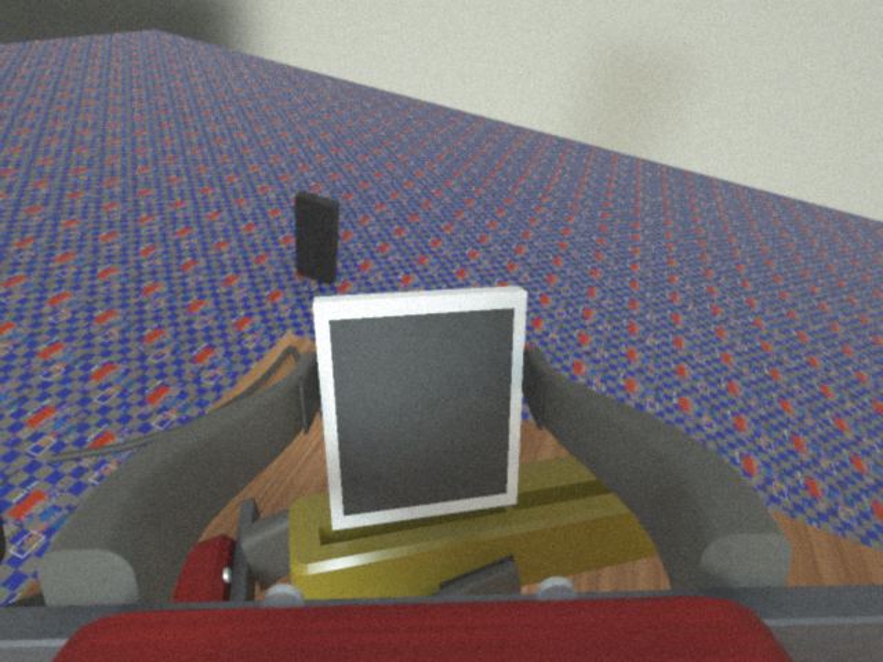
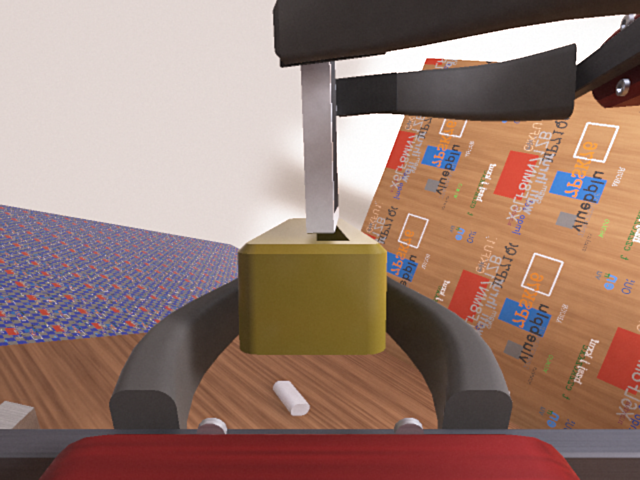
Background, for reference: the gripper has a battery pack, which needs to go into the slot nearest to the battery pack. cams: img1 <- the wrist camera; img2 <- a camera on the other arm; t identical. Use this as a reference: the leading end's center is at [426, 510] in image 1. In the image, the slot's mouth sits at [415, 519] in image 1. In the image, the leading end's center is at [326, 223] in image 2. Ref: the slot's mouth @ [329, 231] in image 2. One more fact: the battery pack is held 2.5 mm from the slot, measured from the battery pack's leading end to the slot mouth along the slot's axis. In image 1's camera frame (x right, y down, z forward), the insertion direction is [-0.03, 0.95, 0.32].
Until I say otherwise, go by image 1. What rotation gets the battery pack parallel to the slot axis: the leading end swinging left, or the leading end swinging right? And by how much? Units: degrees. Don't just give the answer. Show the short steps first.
Leading end at [426, 510]
50 mm back along its center line: [423, 375]
If it were straight, that would be at [429, 377]
The difference has a component of 6.0 px left
At about 3.2 px/mm, that's 6.0 / 3.2 = 1.9 mm
Its back end leans asin(1.9 / 50) = 2° that way, so its leading end points right
Final answer: left, 2°

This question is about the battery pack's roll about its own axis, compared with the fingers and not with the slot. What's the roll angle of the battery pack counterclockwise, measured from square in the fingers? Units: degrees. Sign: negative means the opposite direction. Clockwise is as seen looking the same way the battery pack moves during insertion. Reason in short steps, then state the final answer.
Across its leading end, its midline runs from [332, 523] to [512, 497]
Square in the fingers, that would run from [334, 512] to [517, 507]
So it's rolled about 10° counterclockwise
Final answer: 10

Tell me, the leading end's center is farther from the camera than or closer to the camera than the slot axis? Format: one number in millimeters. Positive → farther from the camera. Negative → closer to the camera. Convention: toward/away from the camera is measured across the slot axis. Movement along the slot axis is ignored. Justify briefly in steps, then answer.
Image 1: leading end at [426, 510], slot at [415, 519]
Image 2: leading end at [326, 223], slot at [329, 231]
Let g be the gap along the axis, d the offset away from image 1's camera, and s the offset to the right in image 1
s ≈ 3.5 mm
In image 1 it looks 3.0 mm out along the axis: 0.76 g + 0.65 d - 0.01 s = 3.0
In image 2 it looks -0.9 mm across the axis (right is positive): -0.97 d + 0.23 s = -0.9
Solving: g = 2.5 mm, d = 1.8 mm
Final answer: 1.8

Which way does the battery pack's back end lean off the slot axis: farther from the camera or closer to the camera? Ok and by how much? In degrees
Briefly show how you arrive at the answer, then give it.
Leading end at [426, 510]
50 mm back along its center line: [423, 375]
If it were straight, that would be at [429, 377]
The difference has a component of 1.5 px farther from the camera
At about 1.35 px/mm, that's 1.5 / 1.35 = 1.1 mm
Its back end leans asin(1.1 / 50) = 1° that way, so its leading end points closer to the camera
Final answer: farther, 1°

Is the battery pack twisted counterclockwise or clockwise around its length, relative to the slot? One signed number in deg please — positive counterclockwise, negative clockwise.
-5

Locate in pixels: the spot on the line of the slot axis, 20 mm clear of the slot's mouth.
[416, 469]

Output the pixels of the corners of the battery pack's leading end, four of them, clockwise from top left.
[332, 515], [509, 491], [516, 504], [332, 530]

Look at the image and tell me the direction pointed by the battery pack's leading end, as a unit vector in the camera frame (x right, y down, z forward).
[0.01, 0.95, 0.30]

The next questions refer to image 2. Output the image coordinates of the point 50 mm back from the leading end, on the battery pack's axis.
[322, 76]

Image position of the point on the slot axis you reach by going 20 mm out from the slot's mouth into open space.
[329, 172]

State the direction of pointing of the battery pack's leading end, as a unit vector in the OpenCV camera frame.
[0.03, 0.99, 0.12]

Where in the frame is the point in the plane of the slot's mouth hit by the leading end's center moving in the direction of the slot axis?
[326, 230]

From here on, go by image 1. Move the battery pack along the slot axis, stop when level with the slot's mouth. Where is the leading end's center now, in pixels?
[425, 515]

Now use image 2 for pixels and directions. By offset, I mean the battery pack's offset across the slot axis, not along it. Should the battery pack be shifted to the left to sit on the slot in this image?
No

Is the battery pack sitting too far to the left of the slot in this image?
Yes
